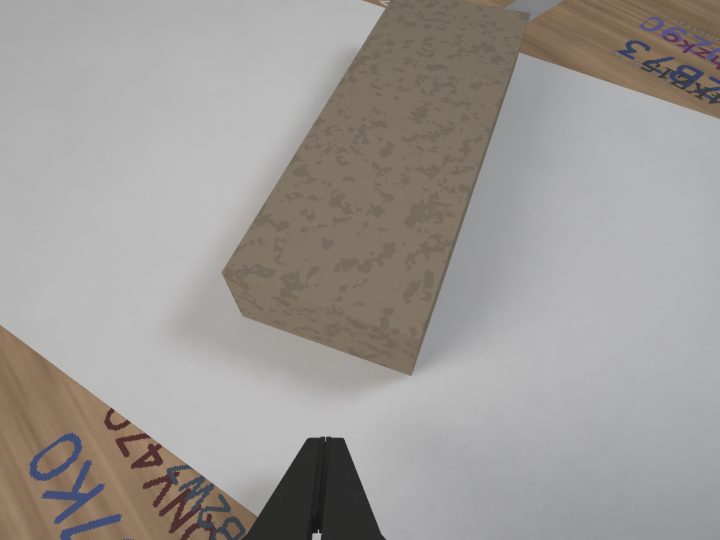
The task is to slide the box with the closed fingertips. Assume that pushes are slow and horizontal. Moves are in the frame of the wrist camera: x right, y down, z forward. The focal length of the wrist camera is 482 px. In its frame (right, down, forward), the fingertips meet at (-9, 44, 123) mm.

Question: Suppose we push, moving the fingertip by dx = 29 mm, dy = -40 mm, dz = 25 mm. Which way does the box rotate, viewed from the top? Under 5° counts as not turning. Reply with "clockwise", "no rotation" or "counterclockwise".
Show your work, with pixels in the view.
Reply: The push goes from (326, 443) to (426, 284).
In the view, it goes mostly up.
The center of mass is at (403, 147). Projected to the push's height, it's at (404, 137).
The push's line passes right of the center of mass.
Pushing up, right of the center of mass, turns it counterclockwise.
Answer: counterclockwise
